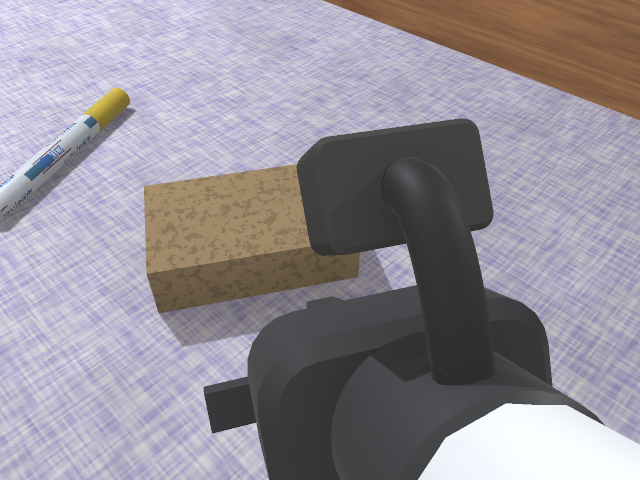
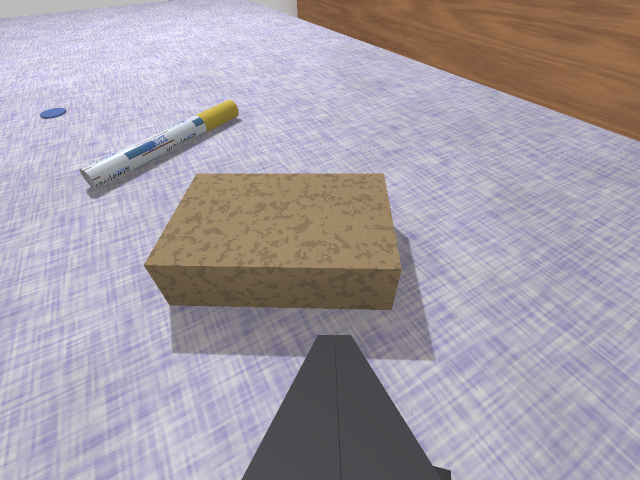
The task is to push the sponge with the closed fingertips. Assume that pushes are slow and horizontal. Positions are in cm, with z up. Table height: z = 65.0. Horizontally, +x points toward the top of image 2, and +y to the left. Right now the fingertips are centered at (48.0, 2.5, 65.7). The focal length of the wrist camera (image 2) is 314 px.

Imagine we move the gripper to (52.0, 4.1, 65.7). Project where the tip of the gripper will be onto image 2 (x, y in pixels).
(299, 272)

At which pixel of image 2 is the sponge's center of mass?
(284, 234)

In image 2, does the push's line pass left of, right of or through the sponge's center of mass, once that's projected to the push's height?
Through it

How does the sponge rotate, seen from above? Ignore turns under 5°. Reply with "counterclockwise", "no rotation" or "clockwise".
no rotation
